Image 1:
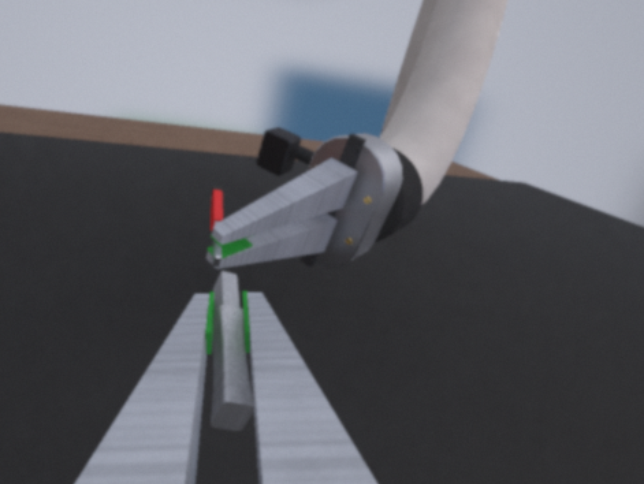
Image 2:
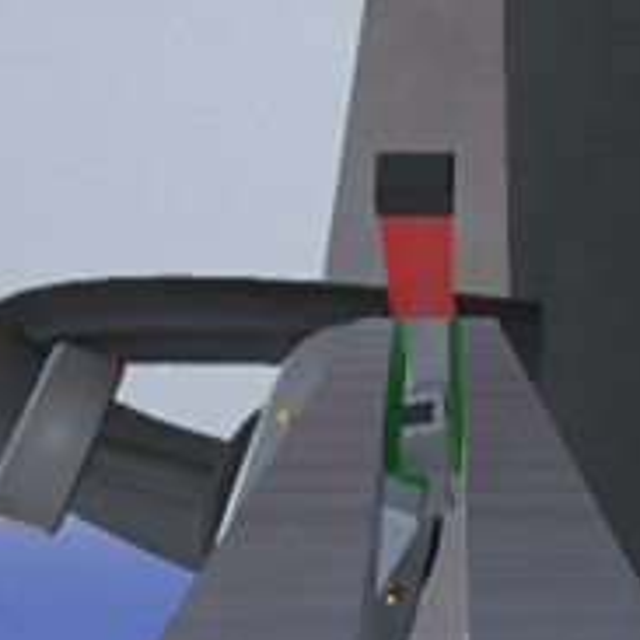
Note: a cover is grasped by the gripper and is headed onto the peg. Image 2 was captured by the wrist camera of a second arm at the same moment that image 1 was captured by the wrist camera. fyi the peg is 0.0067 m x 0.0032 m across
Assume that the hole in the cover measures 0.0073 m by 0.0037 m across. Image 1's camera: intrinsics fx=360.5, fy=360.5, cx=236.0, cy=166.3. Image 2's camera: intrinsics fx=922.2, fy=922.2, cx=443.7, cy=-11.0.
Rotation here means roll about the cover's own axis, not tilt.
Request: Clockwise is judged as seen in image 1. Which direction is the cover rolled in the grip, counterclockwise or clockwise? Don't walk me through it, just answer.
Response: clockwise
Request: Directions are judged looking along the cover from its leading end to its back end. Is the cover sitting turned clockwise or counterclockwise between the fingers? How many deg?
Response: counterclockwise, 23.1°
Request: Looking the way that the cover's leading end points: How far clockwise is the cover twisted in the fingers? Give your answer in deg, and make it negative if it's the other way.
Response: 23.1
